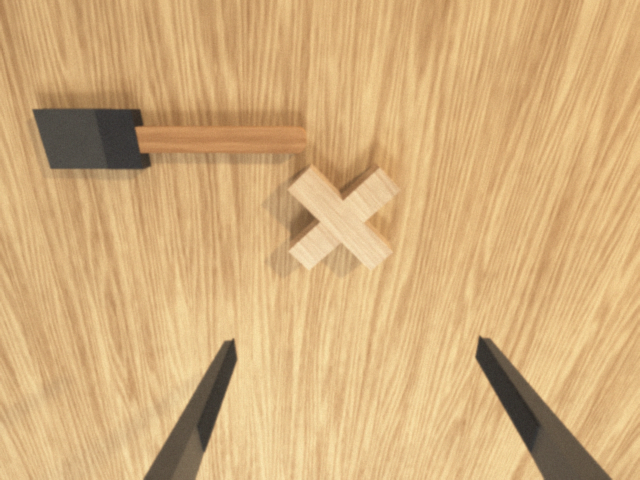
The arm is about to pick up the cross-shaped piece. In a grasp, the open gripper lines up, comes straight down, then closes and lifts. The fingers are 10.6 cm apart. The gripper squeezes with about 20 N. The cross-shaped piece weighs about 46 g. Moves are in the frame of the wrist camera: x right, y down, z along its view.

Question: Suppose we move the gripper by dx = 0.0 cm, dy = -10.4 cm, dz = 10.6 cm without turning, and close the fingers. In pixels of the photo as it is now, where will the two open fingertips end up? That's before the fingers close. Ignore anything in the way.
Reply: (271, 167) and (411, 163)

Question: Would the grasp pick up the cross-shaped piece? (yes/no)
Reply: no

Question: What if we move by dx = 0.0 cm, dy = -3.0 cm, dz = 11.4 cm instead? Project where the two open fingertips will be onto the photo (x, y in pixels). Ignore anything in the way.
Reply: (272, 263) and (407, 261)

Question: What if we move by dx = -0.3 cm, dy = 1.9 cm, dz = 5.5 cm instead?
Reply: (253, 350) and (428, 349)

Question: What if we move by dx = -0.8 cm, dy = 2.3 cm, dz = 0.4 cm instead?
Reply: (220, 394) and (453, 393)

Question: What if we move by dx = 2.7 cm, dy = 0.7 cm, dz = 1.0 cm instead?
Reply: (298, 357) and (525, 355)

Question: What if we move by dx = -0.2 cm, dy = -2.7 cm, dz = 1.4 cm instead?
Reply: (238, 283) and (458, 280)

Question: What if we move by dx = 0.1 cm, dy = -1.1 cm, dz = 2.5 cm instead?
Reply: (249, 311) and (455, 308)
